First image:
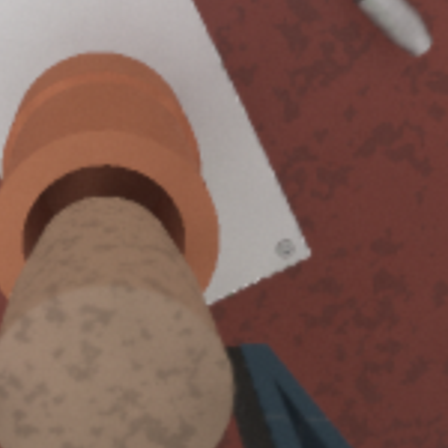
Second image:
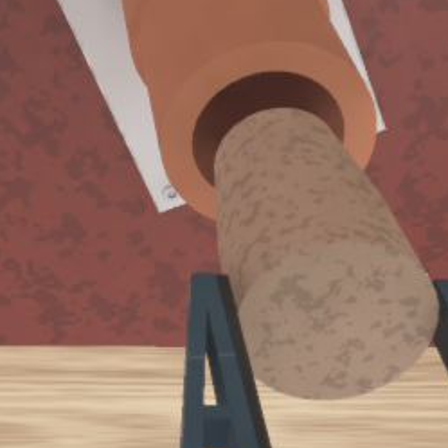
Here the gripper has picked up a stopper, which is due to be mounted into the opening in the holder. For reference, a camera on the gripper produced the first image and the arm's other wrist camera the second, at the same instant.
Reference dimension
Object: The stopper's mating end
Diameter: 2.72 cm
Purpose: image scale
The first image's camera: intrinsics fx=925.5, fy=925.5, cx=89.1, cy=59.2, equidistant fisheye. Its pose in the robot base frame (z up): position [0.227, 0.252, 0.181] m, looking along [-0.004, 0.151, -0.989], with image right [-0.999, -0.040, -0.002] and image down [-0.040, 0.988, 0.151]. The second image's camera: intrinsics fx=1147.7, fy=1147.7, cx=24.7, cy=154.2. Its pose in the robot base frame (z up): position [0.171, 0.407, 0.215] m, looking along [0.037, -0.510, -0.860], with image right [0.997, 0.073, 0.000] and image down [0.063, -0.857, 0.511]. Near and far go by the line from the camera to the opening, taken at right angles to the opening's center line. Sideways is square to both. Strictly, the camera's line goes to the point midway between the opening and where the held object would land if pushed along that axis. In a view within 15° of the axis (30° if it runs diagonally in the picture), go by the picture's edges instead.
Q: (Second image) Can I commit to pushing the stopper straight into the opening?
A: Yes. It's lined up and straight, so guide it straight in.
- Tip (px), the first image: [104, 261]
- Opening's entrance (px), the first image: [104, 243]
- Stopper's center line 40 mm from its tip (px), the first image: [108, 379]
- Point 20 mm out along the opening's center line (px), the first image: [105, 289]
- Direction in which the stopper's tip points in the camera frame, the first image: [0.00, -0.15, 0.99]
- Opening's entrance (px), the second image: [267, 139]
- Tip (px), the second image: [276, 162]
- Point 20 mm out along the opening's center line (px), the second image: [289, 198]
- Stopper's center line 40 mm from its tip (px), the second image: [328, 303]
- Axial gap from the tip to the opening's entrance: 8.2 mm
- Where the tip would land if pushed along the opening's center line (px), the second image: [267, 139]
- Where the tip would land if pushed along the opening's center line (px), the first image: [104, 243]
